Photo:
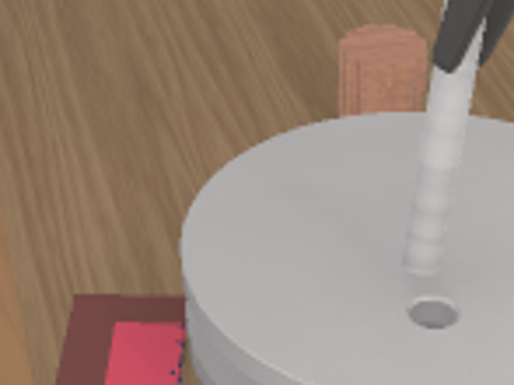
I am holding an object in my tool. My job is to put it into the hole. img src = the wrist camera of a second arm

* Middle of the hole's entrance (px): (433, 311)
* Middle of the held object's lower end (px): (420, 266)
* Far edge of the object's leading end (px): (420, 259)
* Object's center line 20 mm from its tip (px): (437, 167)
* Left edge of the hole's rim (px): (409, 309)
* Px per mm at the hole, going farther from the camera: 3.2
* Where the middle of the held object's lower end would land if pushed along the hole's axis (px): (419, 279)
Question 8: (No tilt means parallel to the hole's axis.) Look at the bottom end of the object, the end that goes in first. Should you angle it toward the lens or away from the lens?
away
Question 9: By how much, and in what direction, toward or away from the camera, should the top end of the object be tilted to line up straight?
13° toward the camera
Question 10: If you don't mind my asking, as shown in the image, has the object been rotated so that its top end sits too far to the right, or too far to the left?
Its top end sits 4° too far to the right.
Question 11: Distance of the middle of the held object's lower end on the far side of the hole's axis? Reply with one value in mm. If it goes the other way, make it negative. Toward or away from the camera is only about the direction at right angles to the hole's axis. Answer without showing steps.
9.9
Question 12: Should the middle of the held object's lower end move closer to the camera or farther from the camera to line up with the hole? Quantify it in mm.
9.9 mm closer
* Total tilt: 14°
